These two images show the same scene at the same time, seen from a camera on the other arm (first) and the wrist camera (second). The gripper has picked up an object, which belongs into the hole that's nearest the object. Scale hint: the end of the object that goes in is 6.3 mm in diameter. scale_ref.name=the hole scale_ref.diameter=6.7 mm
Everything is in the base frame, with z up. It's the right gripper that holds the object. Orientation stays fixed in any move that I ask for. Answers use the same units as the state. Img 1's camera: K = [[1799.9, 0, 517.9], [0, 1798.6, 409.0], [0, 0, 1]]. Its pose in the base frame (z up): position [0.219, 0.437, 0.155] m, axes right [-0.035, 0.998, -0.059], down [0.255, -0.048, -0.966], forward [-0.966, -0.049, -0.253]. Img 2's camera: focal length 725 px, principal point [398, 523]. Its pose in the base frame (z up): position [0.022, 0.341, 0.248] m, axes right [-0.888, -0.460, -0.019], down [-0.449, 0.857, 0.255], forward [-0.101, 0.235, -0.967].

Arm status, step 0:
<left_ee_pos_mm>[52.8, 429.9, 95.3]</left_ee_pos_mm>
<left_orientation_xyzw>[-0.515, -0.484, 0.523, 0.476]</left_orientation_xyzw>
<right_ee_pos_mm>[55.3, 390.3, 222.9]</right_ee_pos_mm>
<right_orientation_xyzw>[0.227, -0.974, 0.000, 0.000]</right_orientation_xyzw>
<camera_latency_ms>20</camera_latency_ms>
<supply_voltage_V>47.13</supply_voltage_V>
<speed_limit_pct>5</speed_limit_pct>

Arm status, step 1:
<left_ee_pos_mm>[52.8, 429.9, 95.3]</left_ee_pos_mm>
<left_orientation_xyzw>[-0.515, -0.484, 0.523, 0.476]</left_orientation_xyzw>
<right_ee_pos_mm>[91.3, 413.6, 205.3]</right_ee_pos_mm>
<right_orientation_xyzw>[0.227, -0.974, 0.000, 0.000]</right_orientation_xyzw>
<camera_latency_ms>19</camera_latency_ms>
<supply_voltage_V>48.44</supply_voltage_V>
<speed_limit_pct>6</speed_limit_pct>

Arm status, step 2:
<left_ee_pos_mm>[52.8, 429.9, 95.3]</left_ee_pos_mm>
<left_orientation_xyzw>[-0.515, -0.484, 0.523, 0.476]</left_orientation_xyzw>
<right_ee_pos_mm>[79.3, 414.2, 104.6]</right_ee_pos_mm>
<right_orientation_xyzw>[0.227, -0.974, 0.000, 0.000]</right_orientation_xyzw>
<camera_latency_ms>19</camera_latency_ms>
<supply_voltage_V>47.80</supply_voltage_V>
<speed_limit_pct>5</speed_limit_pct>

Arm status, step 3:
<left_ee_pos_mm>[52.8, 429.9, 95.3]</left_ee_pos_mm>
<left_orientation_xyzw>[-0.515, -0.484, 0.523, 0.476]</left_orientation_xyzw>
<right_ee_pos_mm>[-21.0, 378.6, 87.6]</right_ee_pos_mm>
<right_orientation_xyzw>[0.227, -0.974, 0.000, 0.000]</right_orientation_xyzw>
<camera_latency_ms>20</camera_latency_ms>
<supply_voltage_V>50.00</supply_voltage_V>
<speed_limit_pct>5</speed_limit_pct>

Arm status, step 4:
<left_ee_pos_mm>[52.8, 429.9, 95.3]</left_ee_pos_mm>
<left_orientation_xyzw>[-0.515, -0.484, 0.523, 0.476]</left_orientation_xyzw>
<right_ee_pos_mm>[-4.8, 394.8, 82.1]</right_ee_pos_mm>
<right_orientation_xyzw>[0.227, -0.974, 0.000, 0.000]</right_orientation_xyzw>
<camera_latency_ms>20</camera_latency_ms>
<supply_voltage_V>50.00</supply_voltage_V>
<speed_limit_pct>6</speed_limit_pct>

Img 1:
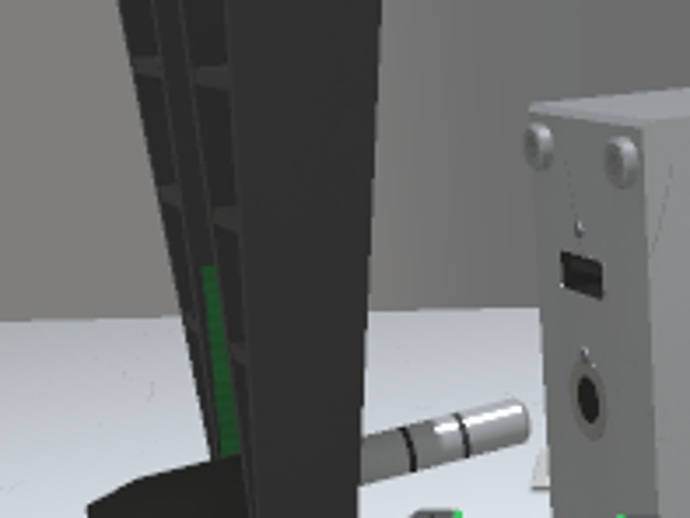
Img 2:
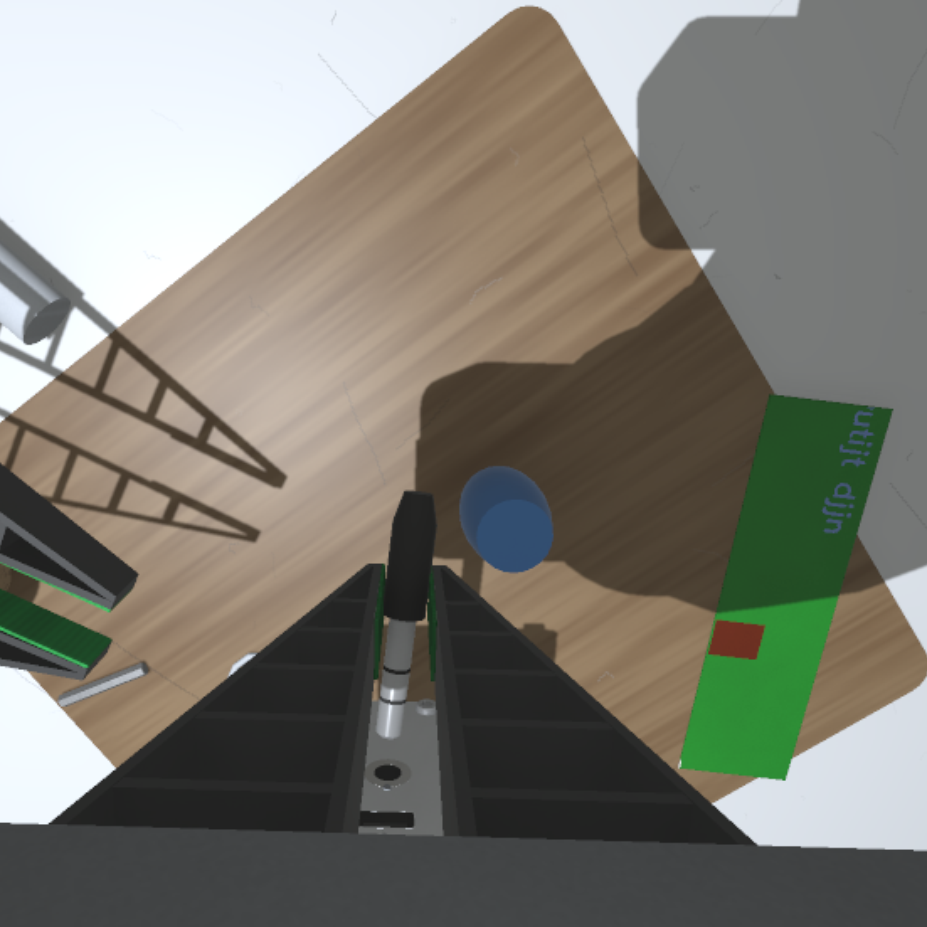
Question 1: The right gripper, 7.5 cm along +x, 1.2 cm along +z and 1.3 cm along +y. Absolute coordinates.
[70.2, 407.8, 94.1]

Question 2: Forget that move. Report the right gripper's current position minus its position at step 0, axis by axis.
[-60.1, 4.5, -140.8]
